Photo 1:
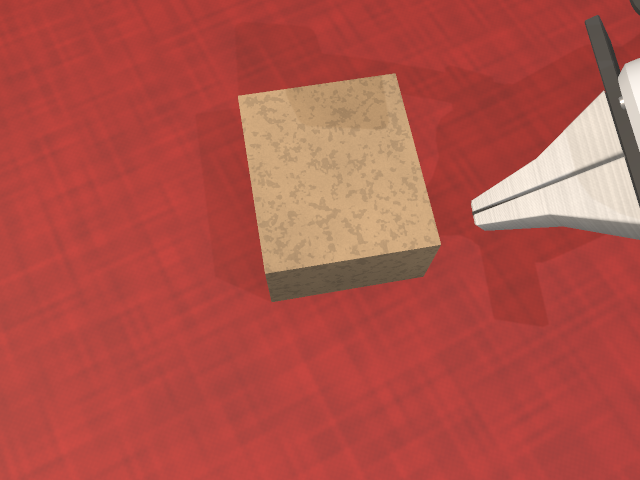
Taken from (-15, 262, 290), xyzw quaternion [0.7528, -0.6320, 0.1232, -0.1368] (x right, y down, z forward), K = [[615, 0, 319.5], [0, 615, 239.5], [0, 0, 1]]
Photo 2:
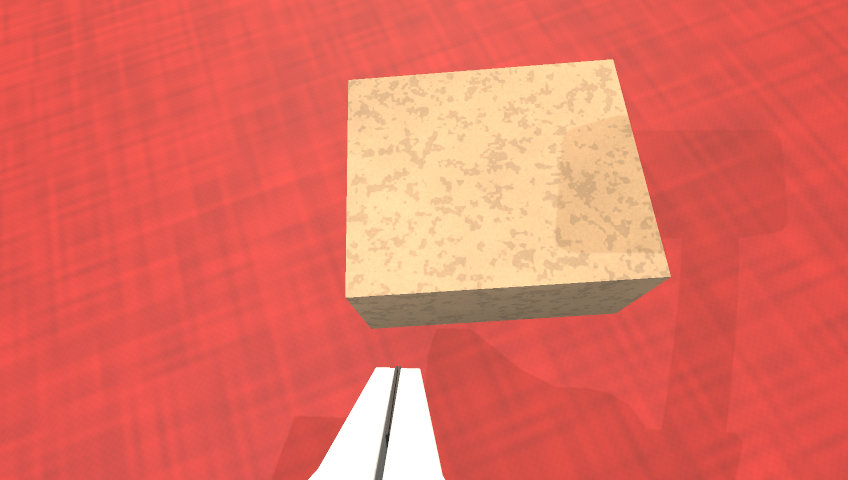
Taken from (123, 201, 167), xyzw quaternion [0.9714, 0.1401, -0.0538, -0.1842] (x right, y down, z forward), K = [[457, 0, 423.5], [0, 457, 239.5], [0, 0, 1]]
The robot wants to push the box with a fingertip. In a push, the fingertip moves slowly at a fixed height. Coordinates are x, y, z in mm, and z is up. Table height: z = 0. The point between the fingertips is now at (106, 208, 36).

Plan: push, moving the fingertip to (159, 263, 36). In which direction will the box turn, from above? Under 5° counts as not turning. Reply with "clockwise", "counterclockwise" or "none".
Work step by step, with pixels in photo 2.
The push goes from (399, 378) to (623, 250).
In photo 2, it goes mostly right.
The center of mass is at (486, 200). Projected to the push's height, it's at (489, 181).
The push's line passes below the center of mass.
Pushing right, below the center of mass, turns it counterclockwise.
Answer: counterclockwise
